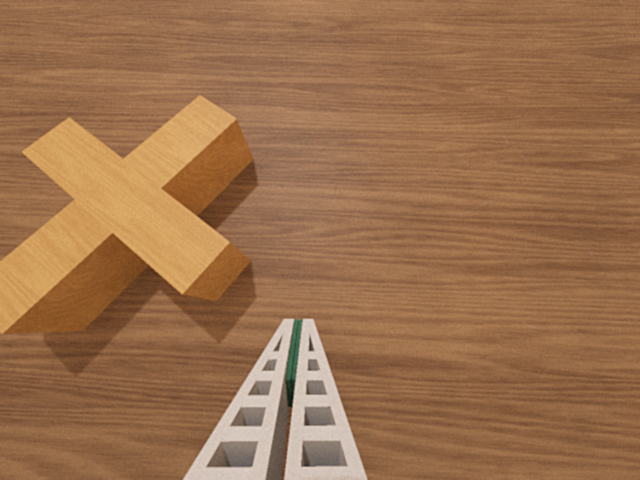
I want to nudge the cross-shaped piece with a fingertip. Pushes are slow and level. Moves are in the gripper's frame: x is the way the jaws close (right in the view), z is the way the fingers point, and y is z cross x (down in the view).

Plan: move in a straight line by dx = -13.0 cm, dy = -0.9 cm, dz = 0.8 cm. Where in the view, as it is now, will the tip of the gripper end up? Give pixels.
(18, 306)

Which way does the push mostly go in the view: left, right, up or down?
left

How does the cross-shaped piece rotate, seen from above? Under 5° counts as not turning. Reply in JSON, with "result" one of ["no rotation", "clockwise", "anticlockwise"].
{"result": "clockwise"}

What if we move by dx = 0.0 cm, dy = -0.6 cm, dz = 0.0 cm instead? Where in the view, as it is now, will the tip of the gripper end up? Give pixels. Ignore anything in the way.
(298, 319)
